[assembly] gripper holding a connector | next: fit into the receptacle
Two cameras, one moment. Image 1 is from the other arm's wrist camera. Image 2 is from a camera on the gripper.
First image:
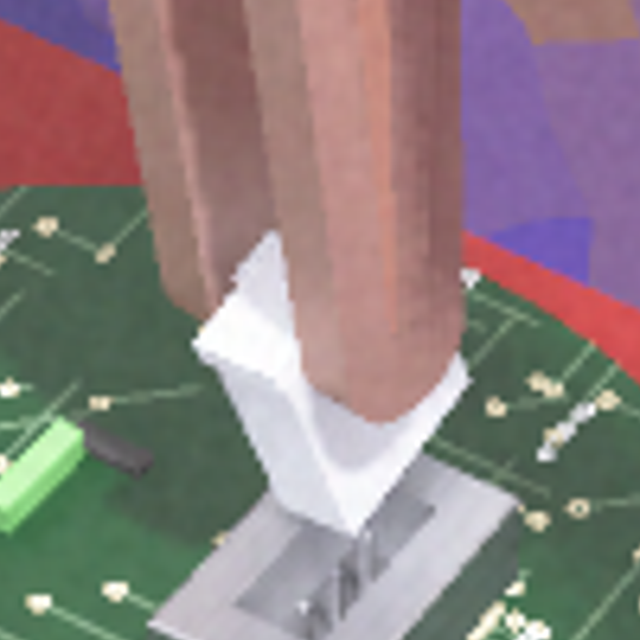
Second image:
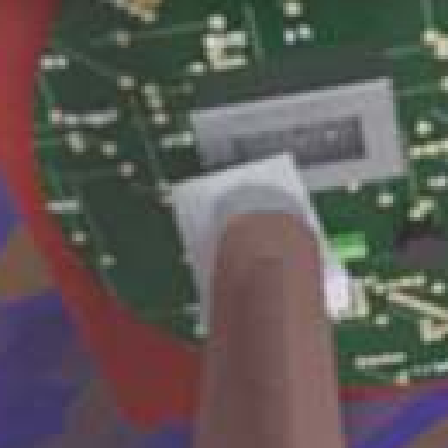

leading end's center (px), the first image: (377, 445)
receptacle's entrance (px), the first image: (335, 556)
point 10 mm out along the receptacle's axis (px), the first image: (333, 462)
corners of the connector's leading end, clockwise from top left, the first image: (400, 354), (471, 383), (353, 539), (282, 508)
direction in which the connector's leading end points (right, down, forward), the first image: [0.22, 0.49, 0.84]
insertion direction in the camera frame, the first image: [-0.02, 0.59, 0.80]
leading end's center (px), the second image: (233, 185)
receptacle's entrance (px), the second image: (300, 148)
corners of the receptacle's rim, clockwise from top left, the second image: (230, 137), (359, 115), (367, 157), (243, 179)
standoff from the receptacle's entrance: 2.3 mm
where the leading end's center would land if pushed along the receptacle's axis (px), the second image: (233, 173)
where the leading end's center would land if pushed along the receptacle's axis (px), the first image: (377, 466)

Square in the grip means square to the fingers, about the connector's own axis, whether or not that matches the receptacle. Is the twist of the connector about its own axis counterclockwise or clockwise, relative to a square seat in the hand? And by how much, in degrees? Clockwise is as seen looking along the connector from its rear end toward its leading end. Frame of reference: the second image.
8° counterclockwise

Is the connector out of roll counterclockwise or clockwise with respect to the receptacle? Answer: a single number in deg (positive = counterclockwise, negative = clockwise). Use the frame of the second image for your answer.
-3

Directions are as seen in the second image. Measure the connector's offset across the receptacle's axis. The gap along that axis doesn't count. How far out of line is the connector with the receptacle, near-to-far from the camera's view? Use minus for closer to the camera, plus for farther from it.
+4.0 mm

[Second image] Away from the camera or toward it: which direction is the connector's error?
Away from the camera.

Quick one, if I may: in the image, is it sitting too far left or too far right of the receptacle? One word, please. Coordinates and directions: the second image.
left

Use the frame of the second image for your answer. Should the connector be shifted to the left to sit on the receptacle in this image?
No

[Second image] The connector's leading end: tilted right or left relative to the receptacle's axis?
left
